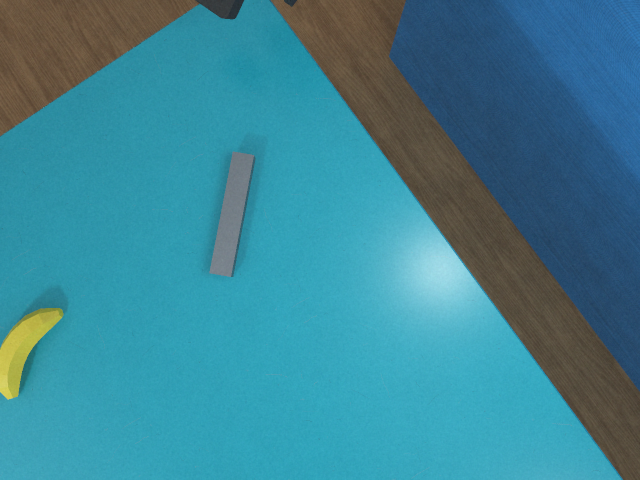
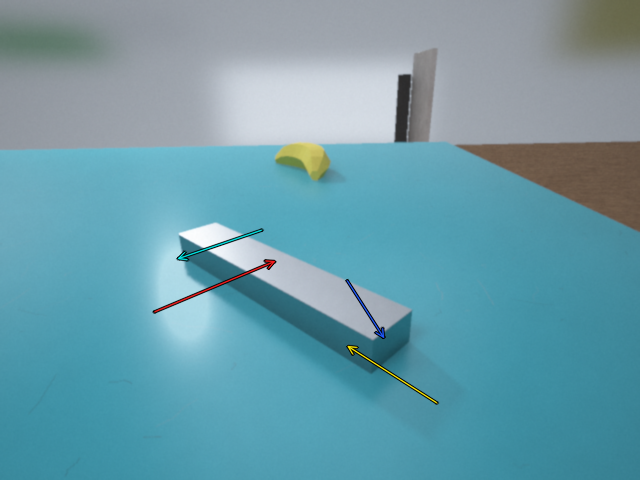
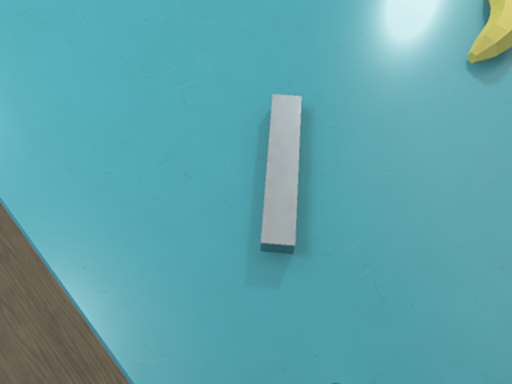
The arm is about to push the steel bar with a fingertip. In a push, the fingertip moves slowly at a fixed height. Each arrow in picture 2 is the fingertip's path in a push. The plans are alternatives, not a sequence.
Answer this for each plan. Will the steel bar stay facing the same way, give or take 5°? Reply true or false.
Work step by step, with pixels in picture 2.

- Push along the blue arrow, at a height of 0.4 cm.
Center of mass: (271, 277)
Path: (347, 280) to (383, 337)
Looking along the push, its line passes 3.6 cm left of the center of mass.
Pushing on the left turns it clockwise.
Answer: false

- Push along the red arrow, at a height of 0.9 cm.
Center of mass: (271, 277)
Path: (154, 311) to (274, 261)
Looking along the push, its line passes 1.0 cm left of the center of mass.
Pushing on the left turns it clockwise.
Answer: false
